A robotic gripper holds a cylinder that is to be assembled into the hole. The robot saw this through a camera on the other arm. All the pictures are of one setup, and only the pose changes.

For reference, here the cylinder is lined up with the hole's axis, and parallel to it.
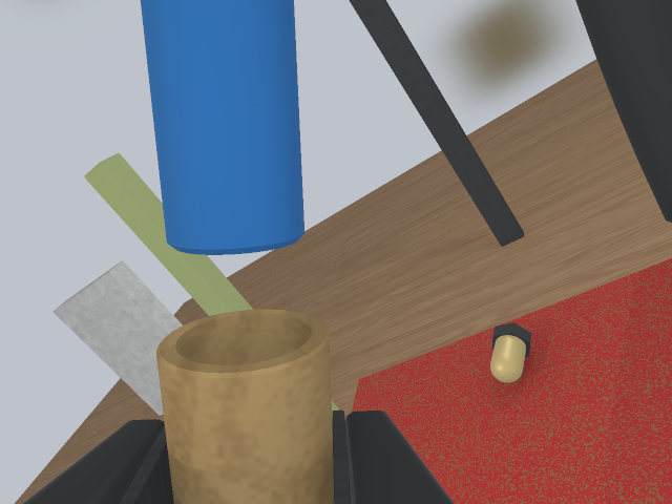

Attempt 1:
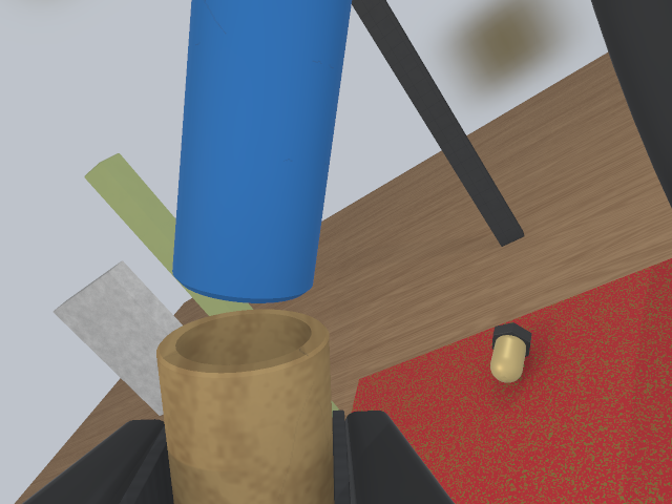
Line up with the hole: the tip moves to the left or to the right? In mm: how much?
Left, 0.4 mm
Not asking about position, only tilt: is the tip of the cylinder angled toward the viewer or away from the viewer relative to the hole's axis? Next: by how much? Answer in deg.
Away, 2°
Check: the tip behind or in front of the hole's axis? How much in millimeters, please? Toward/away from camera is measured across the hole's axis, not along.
In front, 2.5 mm
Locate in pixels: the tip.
[244, 281]

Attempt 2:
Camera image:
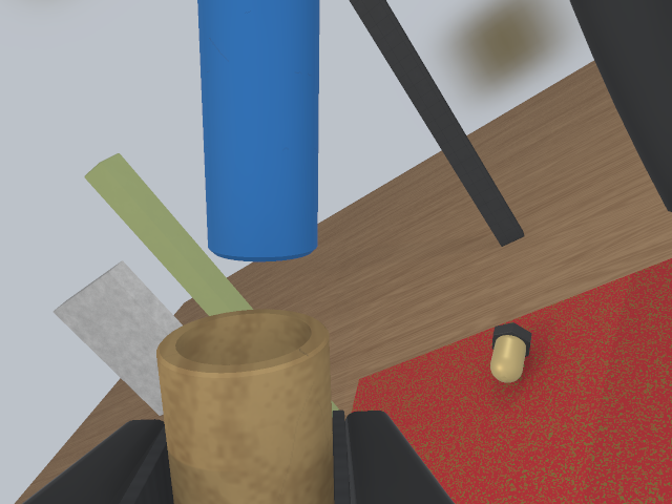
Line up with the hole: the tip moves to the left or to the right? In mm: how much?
Left, 3.5 mm
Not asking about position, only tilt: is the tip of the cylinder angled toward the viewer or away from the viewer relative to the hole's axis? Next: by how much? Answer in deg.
Away, 1°
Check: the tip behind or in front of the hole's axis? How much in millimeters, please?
Behind, 13.9 mm
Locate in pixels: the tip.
[263, 250]

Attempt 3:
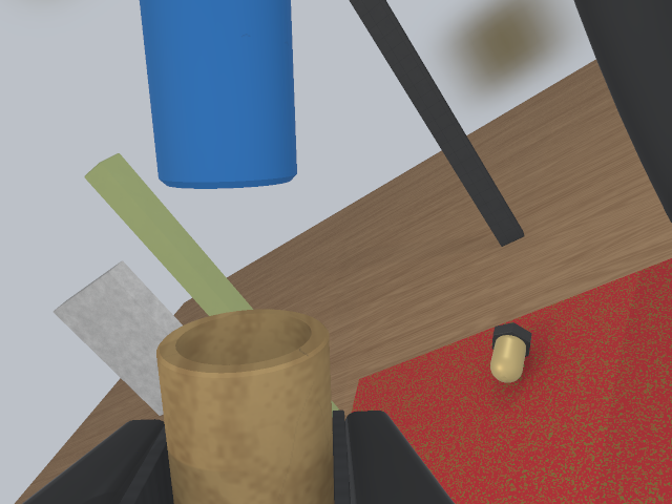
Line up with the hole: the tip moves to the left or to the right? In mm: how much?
Right, 0.4 mm
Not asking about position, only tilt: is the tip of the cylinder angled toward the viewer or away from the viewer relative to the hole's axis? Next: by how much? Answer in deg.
Away, 2°
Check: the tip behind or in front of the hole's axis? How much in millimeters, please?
Behind, 1.7 mm
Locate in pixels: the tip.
[230, 181]

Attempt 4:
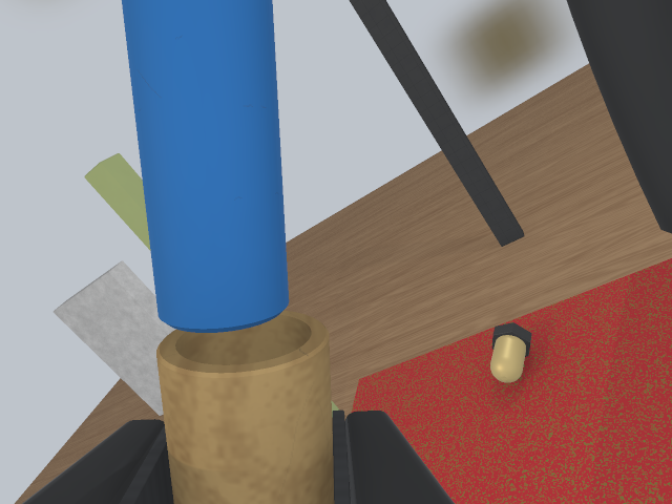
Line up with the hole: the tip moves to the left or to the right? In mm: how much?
Right, 2.3 mm
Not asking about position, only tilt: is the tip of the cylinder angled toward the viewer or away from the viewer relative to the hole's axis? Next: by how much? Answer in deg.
0°
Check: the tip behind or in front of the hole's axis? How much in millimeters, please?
Behind, 2.1 mm
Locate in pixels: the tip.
[225, 311]
